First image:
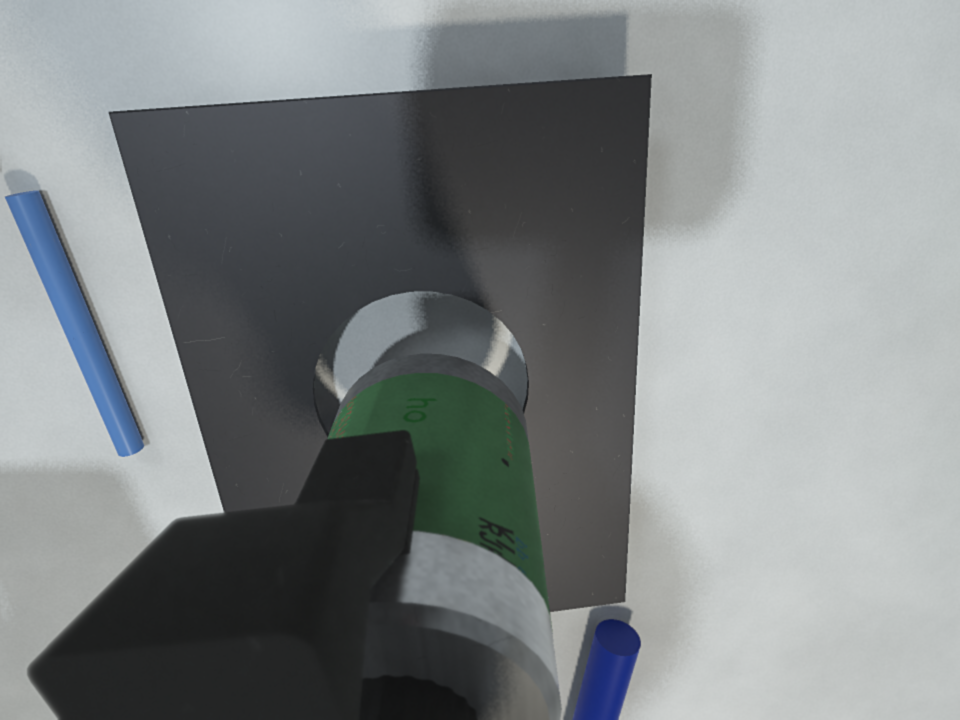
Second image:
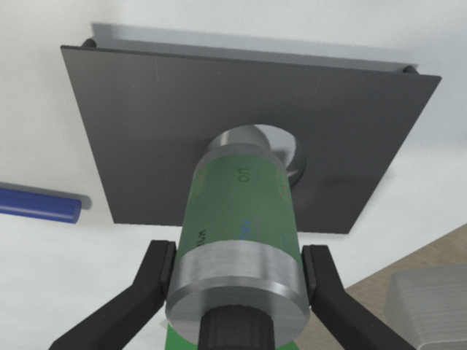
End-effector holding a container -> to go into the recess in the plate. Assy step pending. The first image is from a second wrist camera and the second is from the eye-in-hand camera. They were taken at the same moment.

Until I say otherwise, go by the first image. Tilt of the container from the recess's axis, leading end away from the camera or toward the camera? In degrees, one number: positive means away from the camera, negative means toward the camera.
-3
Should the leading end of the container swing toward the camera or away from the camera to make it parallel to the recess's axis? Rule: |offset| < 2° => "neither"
away
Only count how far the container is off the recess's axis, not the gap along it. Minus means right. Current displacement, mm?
-2 mm
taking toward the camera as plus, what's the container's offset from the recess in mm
-7 mm
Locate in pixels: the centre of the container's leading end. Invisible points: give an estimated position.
(432, 434)
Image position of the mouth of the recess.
(423, 393)
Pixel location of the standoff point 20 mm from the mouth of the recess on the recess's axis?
(425, 432)
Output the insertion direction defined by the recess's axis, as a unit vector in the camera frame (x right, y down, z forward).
[-0.11, -0.41, 0.91]
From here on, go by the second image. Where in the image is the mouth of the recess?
(253, 167)
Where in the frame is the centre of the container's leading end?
(240, 180)
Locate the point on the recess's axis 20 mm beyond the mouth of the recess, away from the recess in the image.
(255, 194)
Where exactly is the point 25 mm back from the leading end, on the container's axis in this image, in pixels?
(239, 213)
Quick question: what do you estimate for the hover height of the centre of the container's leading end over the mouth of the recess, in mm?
9 mm
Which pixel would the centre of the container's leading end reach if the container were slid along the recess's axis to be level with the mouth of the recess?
(240, 168)
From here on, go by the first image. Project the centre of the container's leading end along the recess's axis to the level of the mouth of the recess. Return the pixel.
(430, 417)
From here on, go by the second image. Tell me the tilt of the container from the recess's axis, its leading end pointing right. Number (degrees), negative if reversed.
2
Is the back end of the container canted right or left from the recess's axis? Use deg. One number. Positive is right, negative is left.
-2
